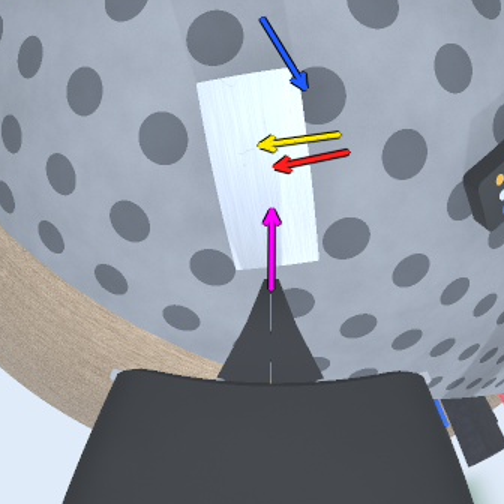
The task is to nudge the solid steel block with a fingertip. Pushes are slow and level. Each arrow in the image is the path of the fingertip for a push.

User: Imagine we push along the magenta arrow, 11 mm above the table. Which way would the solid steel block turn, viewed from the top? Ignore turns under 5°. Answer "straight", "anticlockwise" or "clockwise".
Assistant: straight
